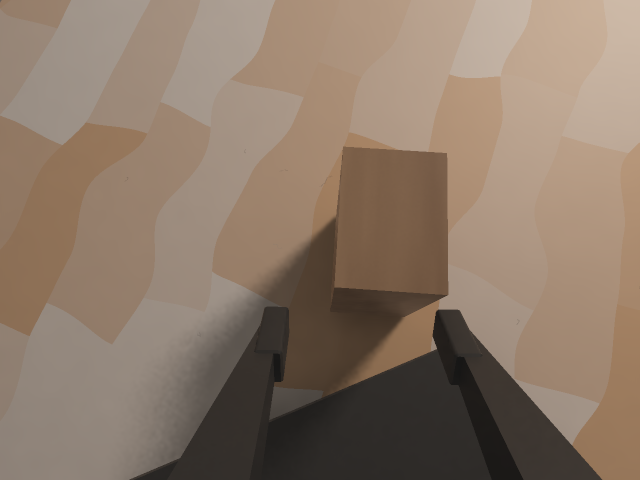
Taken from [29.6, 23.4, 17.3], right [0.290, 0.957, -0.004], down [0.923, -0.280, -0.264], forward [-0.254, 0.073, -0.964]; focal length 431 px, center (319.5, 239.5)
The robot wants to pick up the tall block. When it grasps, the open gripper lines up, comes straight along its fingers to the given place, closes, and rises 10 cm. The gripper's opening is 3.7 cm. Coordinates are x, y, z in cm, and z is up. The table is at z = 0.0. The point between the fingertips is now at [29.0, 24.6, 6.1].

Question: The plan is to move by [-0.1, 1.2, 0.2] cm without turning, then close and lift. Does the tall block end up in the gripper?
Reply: No
